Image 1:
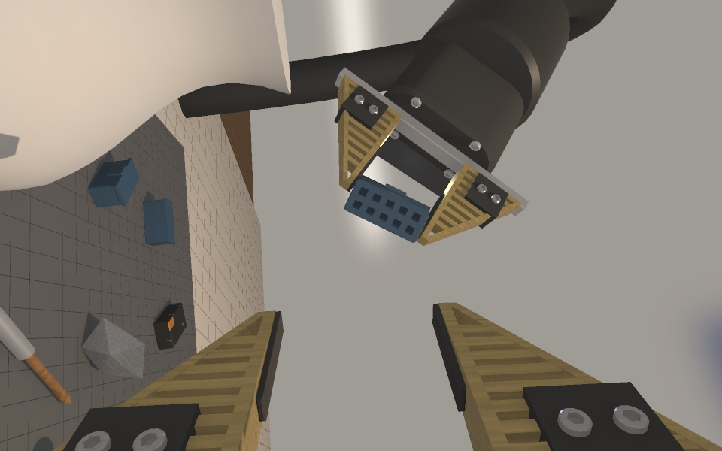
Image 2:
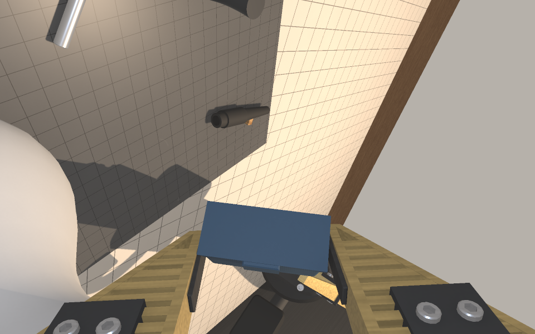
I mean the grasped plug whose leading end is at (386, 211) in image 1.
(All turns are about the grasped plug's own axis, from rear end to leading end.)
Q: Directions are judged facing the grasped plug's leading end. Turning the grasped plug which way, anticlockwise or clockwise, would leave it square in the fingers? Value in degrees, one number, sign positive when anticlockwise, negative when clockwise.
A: -10
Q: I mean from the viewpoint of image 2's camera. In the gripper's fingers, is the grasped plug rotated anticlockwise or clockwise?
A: Clockwise
